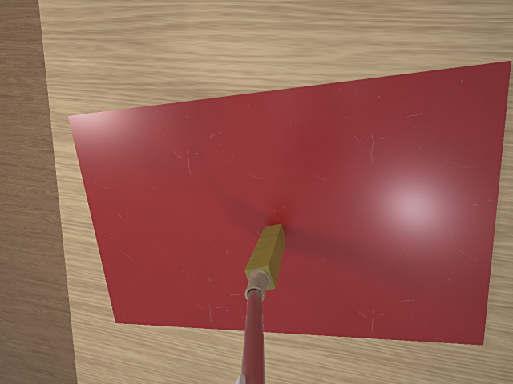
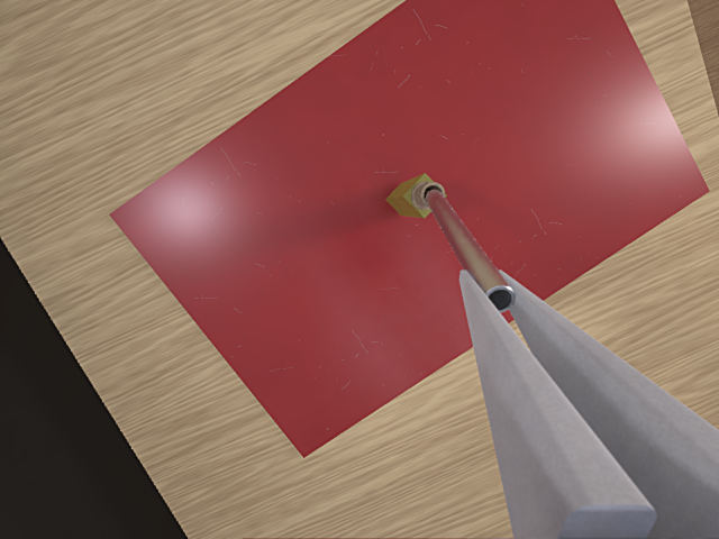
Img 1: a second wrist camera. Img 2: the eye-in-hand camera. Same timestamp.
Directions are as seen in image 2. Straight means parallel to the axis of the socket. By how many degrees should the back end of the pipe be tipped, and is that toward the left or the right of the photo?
3°, toward the right.
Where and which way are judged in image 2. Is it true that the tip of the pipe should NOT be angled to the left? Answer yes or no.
no
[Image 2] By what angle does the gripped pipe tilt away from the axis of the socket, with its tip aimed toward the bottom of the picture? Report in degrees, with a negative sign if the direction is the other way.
-17
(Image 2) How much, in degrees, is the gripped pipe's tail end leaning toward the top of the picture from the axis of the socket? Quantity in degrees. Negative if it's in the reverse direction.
-17
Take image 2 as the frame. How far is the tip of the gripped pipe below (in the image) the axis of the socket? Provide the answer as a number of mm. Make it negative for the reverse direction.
2.2
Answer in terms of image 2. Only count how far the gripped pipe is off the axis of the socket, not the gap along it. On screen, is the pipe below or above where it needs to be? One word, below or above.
below
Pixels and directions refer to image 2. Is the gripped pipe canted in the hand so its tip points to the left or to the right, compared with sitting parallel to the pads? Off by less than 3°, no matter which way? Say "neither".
neither
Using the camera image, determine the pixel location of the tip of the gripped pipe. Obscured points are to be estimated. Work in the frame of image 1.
[254, 296]
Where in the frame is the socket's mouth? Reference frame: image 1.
[254, 295]
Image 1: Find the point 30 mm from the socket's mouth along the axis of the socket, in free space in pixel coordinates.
[246, 319]
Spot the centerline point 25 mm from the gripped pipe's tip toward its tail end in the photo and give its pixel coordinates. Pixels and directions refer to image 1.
[254, 309]
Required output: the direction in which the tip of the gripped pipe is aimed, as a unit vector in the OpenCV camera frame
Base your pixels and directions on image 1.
[0.00, 0.01, 1.00]
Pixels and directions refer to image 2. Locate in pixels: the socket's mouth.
[432, 194]
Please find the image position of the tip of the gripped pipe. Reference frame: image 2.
[434, 197]
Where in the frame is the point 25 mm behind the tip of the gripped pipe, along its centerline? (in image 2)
[441, 209]
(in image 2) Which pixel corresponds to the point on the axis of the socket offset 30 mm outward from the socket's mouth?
[445, 192]
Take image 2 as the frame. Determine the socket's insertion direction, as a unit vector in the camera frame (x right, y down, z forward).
[-0.05, -0.16, 0.99]
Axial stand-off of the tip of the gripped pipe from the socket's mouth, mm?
3.9 mm
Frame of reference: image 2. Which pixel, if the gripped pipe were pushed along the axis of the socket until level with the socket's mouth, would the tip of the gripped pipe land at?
[432, 198]
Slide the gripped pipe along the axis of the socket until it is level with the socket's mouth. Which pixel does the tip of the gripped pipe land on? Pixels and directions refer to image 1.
[255, 293]
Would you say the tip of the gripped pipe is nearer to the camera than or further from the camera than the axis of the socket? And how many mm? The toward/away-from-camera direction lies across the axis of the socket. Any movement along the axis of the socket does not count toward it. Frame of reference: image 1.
2.1 mm nearer
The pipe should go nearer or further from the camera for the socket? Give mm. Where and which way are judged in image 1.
Further, 2.1 mm.
